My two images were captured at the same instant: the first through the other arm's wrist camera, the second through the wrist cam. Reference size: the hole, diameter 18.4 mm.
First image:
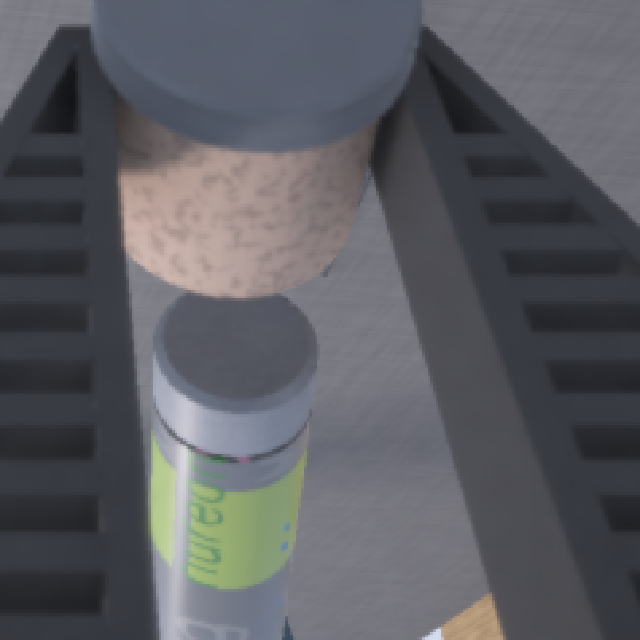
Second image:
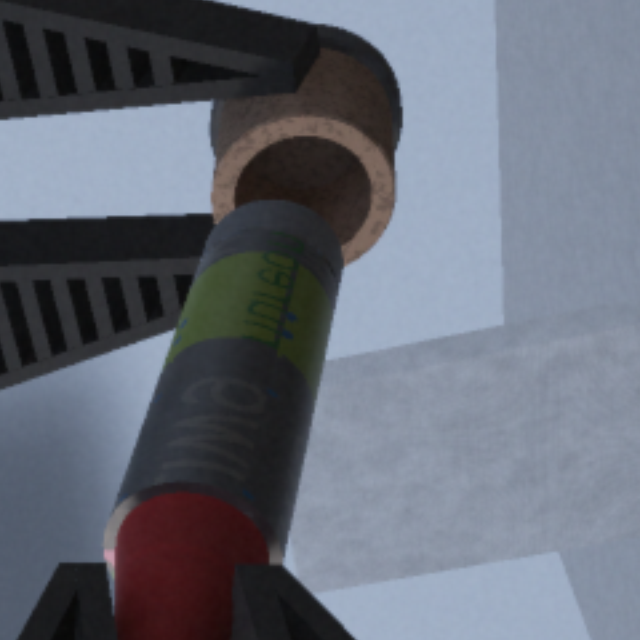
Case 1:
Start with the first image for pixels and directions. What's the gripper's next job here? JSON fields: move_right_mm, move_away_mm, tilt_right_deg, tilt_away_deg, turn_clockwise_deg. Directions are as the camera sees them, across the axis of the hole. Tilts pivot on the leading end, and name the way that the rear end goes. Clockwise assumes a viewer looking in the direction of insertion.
{"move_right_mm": -3.3, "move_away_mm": 2.2, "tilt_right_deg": -4, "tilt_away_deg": 5, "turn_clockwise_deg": 0}
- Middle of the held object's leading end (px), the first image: (236, 339)
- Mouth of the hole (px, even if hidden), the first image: (226, 193)
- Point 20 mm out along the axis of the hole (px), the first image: (208, 309)
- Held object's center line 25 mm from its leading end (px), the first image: (226, 474)
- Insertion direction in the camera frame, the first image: [0.00, -0.68, -0.73]
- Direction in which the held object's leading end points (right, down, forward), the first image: [-0.04, -0.75, -0.66]
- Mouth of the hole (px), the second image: (302, 198)
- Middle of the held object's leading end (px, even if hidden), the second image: (273, 259)
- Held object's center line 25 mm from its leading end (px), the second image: (245, 359)
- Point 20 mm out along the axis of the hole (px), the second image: (300, 270)
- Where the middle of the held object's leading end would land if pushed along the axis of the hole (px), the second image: (277, 184)
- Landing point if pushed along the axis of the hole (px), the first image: (257, 217)

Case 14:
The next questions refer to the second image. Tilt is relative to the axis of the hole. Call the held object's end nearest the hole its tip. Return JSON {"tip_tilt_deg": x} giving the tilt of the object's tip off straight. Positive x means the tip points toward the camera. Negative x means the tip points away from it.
{"tip_tilt_deg": -2}

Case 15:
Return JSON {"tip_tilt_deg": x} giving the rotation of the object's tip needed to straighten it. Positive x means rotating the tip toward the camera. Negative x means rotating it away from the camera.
{"tip_tilt_deg": 2}

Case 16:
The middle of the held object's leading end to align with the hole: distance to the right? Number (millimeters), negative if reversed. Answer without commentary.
3.3

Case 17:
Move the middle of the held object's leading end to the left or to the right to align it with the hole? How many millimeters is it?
3.3 mm right
